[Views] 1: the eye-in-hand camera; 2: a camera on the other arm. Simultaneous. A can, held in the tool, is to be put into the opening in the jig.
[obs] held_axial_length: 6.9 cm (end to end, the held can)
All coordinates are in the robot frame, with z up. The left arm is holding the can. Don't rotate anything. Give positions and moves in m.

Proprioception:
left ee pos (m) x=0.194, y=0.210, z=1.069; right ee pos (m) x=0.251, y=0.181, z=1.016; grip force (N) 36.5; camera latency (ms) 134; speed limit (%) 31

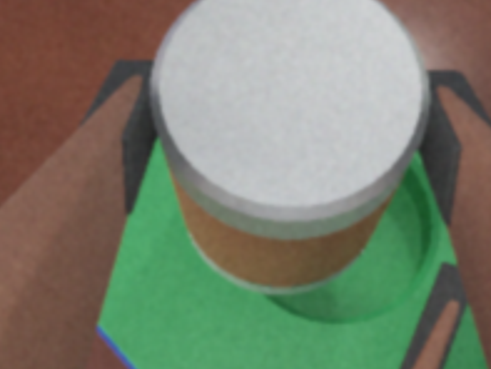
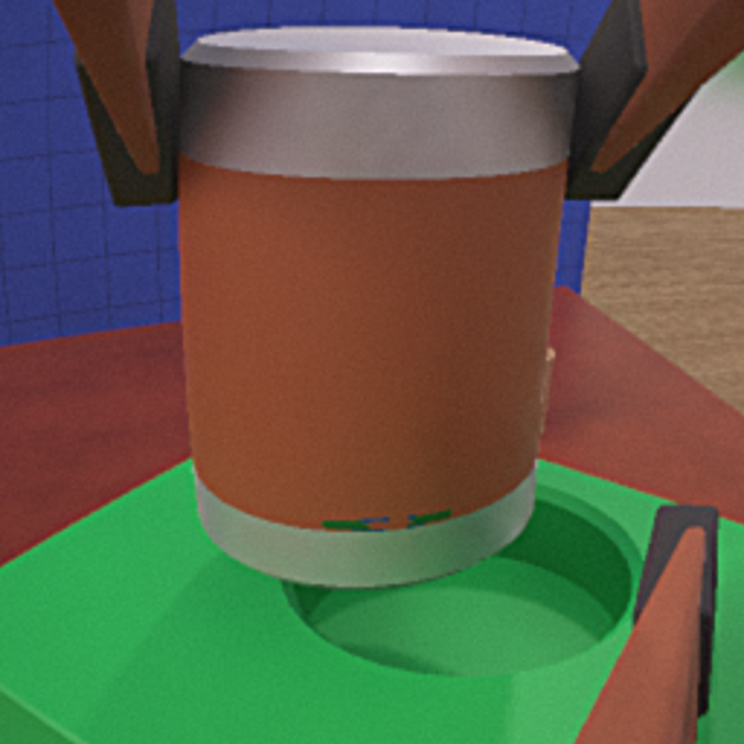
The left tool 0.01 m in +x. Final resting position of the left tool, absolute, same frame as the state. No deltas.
x=0.204, y=0.210, z=1.069
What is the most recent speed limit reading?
31%
